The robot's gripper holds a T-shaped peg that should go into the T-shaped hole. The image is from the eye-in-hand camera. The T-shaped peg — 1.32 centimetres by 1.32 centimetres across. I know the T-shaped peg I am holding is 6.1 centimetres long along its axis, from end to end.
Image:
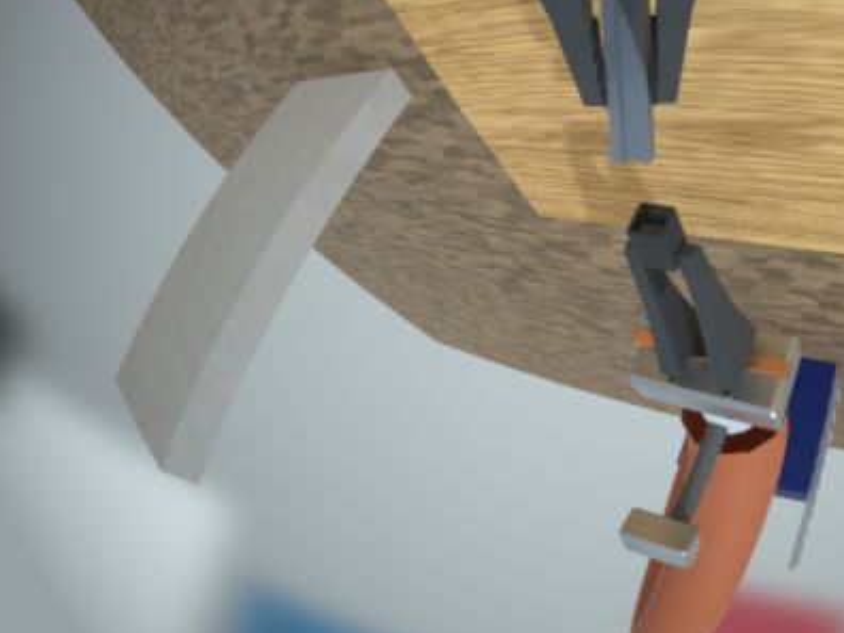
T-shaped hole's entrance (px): (650,219)
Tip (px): (636,159)
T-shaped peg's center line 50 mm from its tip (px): (629,23)
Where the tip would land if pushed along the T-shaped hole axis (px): (655,208)
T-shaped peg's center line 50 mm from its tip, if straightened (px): (591,45)
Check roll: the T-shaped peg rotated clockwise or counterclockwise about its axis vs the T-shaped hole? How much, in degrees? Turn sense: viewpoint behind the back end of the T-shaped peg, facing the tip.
Counterclockwise, 3°
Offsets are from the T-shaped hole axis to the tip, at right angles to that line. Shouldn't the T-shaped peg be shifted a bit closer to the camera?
Yes
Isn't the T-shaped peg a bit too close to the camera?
No
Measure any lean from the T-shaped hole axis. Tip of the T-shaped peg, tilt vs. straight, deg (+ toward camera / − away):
14°
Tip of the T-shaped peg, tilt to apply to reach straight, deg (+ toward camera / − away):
-14°
